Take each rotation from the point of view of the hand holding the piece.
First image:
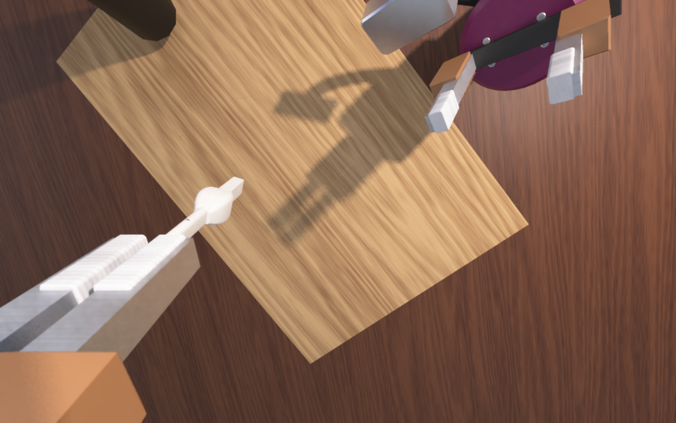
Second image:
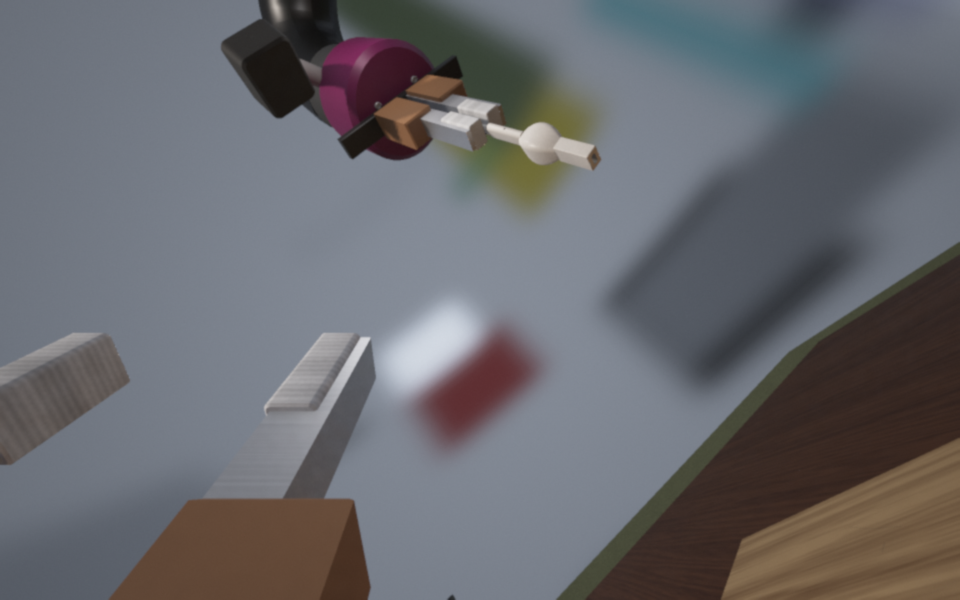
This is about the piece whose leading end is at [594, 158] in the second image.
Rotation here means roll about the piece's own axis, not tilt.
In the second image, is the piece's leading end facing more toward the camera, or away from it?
Toward
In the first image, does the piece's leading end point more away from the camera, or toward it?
Away
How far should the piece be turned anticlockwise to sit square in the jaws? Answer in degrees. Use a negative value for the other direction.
19
